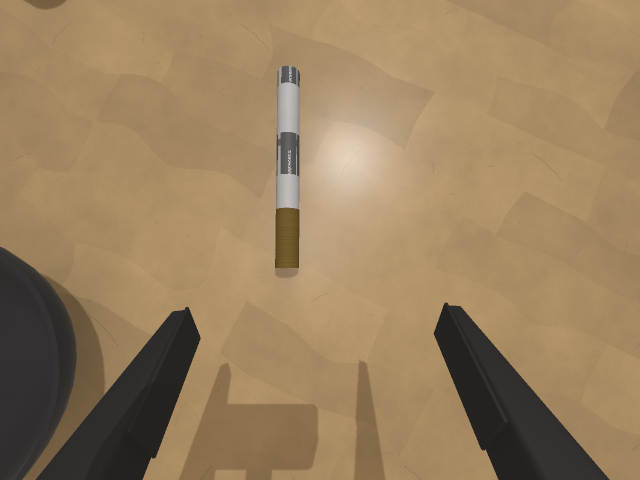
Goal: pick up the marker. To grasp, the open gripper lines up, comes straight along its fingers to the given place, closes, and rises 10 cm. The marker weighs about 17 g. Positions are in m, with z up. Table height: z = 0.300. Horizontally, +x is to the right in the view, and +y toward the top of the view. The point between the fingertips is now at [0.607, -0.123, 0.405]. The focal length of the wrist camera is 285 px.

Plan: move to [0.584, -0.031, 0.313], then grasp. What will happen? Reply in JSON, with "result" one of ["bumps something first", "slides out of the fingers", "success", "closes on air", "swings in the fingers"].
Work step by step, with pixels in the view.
Open fingertips: [222, 158] and [343, 157]
Their height above the table: 0.013 m
Way in: clear.
The fingers overlap it by 0.010 m from their tips.
Width at the pads: 0.015 m
Once gripped, the pads press on it about 5° from head-on.
Weight: about 17 g
Center of mass: [287, 168]
The pads can hold that.
Answer: {"result": "success"}

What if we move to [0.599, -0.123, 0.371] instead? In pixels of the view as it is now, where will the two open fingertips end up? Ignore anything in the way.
[208, 307] and [389, 304]

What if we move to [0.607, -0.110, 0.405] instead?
[196, 285] and [437, 281]
